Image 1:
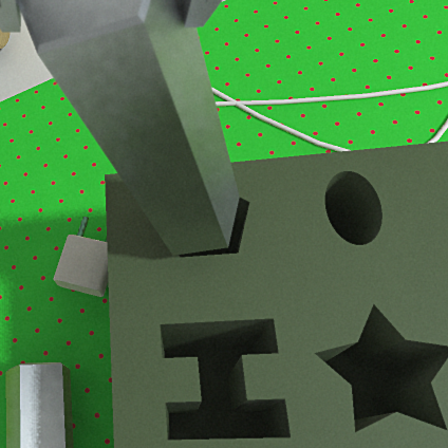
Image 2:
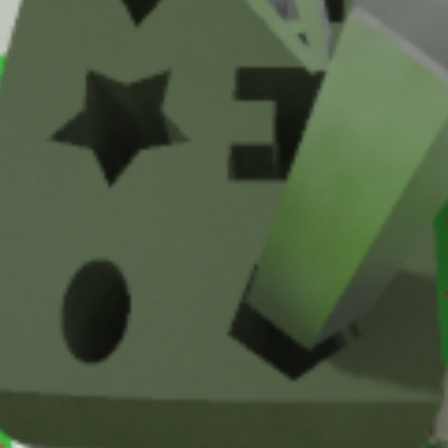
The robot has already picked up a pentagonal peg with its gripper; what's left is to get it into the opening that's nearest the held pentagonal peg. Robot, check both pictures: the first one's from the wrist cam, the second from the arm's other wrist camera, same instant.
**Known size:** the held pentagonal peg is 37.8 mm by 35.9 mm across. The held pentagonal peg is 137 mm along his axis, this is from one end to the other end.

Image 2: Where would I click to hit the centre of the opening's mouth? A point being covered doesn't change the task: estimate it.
(294, 315)
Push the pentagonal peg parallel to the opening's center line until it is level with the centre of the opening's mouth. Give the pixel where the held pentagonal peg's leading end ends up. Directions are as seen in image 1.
(196, 228)
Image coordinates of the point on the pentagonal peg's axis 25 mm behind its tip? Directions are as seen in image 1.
(186, 194)
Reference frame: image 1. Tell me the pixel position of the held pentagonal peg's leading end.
(197, 218)
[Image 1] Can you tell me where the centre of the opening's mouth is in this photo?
(205, 219)
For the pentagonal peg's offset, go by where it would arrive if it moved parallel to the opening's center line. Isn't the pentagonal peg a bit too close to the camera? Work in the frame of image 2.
No
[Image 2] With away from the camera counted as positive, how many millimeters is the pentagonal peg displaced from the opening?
3.8 mm
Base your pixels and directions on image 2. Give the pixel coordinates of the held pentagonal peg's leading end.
(307, 289)
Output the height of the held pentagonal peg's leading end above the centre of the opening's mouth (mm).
11.6 mm
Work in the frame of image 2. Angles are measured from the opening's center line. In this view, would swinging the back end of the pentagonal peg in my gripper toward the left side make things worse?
No
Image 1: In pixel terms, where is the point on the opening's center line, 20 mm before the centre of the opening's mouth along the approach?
(207, 200)
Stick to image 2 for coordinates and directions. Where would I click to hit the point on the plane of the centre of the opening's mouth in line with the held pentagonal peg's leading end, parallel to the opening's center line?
(308, 302)
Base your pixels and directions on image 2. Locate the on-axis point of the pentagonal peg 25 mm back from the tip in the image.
(323, 256)
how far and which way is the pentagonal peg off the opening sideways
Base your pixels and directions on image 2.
4.6 mm right
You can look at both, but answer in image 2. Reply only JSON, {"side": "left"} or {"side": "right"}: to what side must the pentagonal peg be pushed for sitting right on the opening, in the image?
{"side": "left"}
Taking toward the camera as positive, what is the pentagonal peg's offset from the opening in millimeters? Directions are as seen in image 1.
4.8 mm
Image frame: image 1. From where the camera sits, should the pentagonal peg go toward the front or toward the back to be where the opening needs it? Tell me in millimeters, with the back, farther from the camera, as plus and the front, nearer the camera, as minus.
+4.8 mm
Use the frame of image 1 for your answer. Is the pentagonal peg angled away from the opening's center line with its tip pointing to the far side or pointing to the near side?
far side
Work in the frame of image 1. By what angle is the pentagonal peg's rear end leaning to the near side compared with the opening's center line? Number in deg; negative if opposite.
2
